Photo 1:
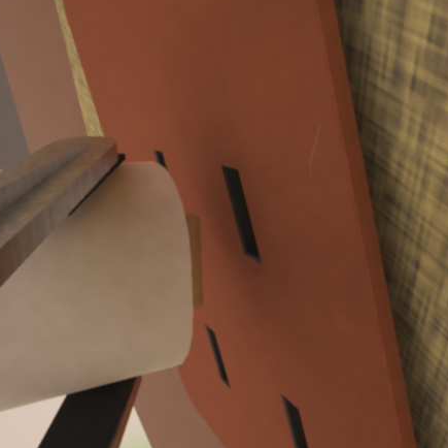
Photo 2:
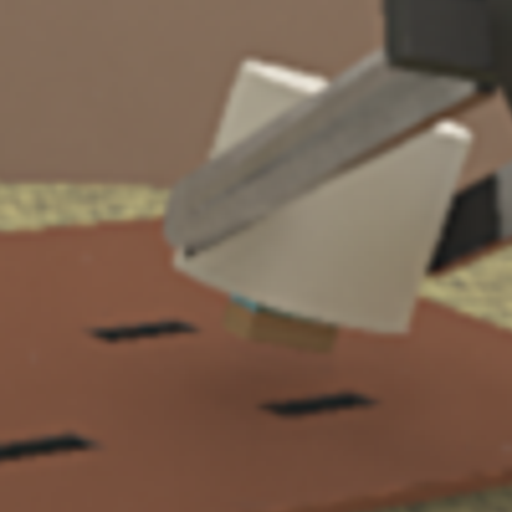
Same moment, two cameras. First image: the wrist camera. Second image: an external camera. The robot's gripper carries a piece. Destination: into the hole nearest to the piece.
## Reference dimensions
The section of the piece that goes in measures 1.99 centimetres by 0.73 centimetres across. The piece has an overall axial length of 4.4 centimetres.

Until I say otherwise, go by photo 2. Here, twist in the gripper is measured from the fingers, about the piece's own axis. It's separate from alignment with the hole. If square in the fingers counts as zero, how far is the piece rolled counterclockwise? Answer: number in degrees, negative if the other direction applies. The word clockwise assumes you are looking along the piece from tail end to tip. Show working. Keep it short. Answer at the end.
Across its tip, its midline runs from [234, 333] to [316, 348]
Square in the fingers, that would run from [229, 331] to [321, 350]
So it's rolled about 10° counterclockwise
Answer: 10
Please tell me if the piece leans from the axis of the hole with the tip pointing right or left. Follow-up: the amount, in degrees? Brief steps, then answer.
Tip at [275, 341]
20 mm back along its center line: [313, 231]
If it were straight, that would be at [287, 229]
The difference has a component of 25.8 px right
At about 5.88 px/mm, that's 25.8 / 5.88 = 4.4 mm
Its tail end leans asin(4.4 / 20) = 13° that way, so its tip points left
Answer: 13 deg left
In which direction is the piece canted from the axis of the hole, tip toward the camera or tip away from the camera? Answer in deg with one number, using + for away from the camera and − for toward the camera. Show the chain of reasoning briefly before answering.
If it were straight, the piece would be seen about 75° from end-on
It's seen about 82° from end-on
Its tail end leans 82 - 75 = 7° away from the camera, so its tip points toward the camera
Answer: -7
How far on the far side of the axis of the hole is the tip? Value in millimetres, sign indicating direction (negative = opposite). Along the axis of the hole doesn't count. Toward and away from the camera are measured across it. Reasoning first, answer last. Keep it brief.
Photo 2: tip at [275, 341], hole at [319, 404]
Photo 1: tip at [195, 257], hole at [241, 214]
Let g be the gap along the axis, d the offset away from photo 2's camera, and s the offset to the right in photo 2
s ≈ -8.6 mm
In photo 2 it looks 10.3 mm out along the axis: 0.96 g + 0.28 d = 10.3
In photo 1 it looks 5.2 mm across the axis (down is positive): -0.84 d - 0.54 s = 5.2
Solving: g = 10.9 mm, d = -0.7 mm
Answer: -0.7
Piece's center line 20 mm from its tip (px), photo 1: [100, 272]
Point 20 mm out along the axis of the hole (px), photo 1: [152, 247]
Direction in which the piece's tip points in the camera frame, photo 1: [0.84, -0.09, 0.53]
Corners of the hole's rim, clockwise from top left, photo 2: [259, 405], [351, 392], [378, 403], [287, 417]
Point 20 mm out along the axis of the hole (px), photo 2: [331, 293]
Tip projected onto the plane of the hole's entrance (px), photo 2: [269, 401]
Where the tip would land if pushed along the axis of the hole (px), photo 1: [239, 239]
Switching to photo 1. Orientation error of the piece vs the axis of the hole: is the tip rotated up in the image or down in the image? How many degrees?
12 deg down
